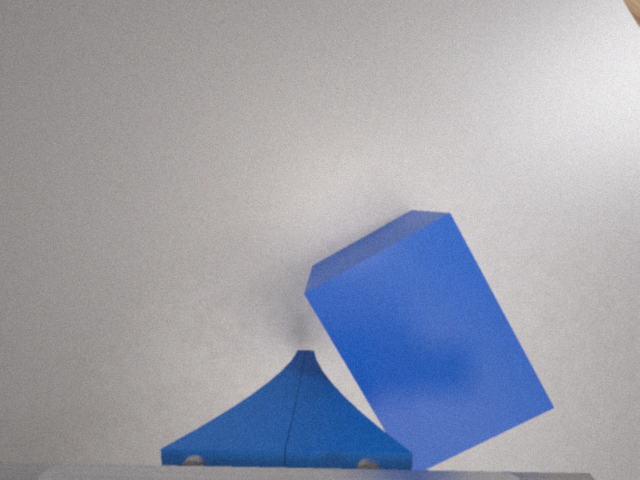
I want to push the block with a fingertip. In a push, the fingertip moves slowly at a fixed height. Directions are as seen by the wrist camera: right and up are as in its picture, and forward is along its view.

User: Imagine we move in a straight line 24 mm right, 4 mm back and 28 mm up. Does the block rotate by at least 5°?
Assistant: Yes

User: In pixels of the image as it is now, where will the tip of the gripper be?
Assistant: [368, 296]

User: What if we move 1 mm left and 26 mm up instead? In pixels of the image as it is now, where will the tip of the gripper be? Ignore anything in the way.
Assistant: [302, 299]
